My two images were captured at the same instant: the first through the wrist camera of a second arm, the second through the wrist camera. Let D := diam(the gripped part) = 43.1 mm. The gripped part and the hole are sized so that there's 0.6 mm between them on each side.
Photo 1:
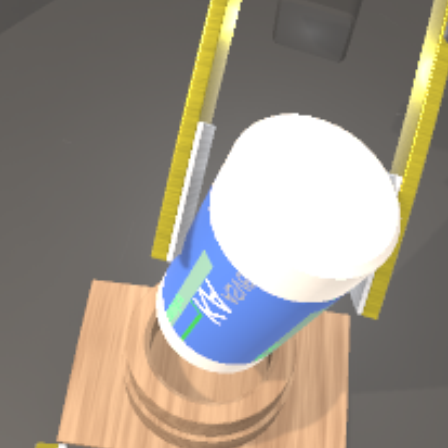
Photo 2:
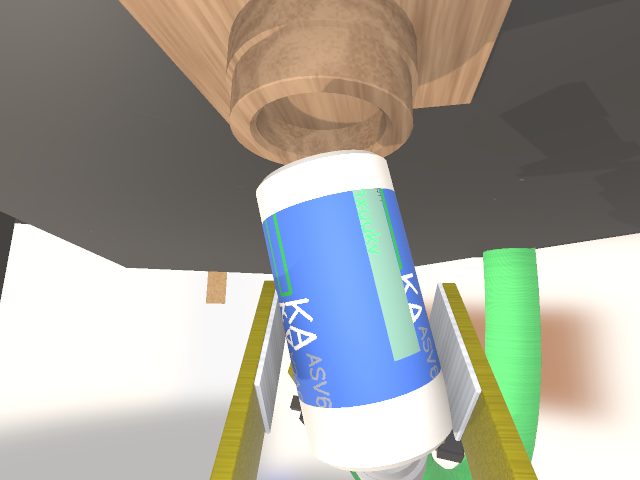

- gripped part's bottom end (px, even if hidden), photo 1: (218, 312)
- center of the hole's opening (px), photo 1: (211, 341)
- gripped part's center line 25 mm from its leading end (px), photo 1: (242, 282)
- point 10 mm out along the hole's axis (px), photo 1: (214, 328)
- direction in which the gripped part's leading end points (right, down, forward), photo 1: [-0.25, 0.26, 0.93]
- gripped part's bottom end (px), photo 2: (320, 176)
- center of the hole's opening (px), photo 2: (321, 135)
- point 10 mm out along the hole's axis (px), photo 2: (320, 162)
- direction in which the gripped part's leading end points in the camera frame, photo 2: [-0.22, -0.97, 0.12]
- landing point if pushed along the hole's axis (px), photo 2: (321, 130)
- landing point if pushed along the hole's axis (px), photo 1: (214, 333)

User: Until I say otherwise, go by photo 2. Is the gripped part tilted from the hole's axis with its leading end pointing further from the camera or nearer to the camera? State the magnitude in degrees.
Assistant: nearer, 3.2 degrees

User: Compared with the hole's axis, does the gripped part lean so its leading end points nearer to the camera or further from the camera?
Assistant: nearer

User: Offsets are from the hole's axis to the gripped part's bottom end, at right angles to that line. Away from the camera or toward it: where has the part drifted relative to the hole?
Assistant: Toward it

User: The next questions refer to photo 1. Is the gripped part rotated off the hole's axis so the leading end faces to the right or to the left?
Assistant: left

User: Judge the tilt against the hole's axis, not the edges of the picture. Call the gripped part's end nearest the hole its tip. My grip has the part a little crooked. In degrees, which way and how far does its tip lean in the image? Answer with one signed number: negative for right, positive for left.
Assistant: 13.1°
